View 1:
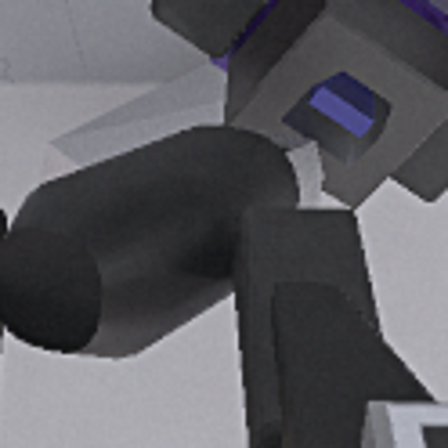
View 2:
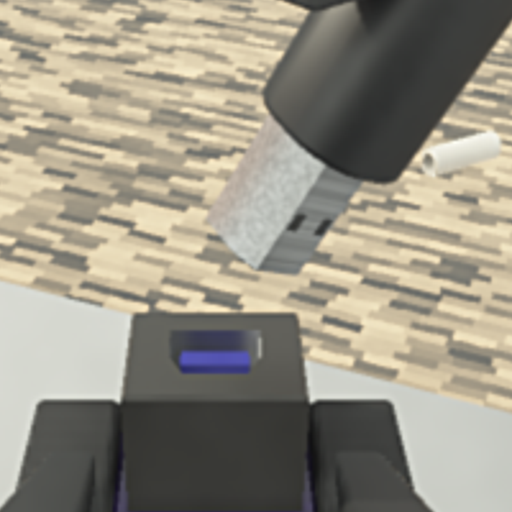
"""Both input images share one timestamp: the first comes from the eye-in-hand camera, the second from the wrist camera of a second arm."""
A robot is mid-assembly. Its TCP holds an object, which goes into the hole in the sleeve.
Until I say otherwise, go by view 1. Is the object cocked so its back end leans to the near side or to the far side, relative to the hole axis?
near side
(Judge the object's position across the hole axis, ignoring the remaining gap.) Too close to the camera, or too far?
Too far.
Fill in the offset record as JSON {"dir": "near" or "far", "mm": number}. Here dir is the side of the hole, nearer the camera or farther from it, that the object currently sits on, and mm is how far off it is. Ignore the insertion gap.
{"dir": "far", "mm": 1}
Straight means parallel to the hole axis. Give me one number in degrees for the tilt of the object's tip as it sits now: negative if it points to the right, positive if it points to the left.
-21.1°
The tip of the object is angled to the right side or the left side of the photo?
It is angled to the right side.
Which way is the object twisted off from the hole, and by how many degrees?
Counterclockwise, 35.0°
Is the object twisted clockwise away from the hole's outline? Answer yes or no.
No
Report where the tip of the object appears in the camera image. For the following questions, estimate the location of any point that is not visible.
(282, 172)
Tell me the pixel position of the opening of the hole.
(341, 116)
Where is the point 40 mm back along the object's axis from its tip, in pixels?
(63, 281)
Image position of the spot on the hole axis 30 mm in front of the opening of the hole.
(347, 310)
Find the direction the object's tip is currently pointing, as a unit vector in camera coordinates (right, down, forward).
[0.46, -0.27, 0.85]
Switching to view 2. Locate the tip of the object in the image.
(255, 249)
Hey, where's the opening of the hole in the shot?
(215, 350)
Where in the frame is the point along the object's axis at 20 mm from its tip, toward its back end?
(382, 56)
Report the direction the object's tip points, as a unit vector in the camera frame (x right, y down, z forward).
[-0.50, 0.67, 0.55]
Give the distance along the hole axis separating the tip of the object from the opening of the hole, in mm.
8 mm
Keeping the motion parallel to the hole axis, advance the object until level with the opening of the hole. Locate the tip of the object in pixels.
(253, 329)
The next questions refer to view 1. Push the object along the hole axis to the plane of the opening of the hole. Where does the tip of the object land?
(284, 125)
